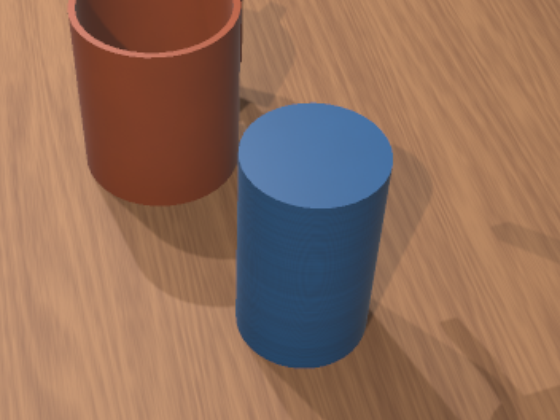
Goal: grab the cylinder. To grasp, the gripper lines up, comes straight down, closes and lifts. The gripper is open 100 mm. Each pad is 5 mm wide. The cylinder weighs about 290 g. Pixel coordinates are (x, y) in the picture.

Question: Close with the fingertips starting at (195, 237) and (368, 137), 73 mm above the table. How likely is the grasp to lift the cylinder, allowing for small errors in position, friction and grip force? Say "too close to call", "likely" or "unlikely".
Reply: too close to call
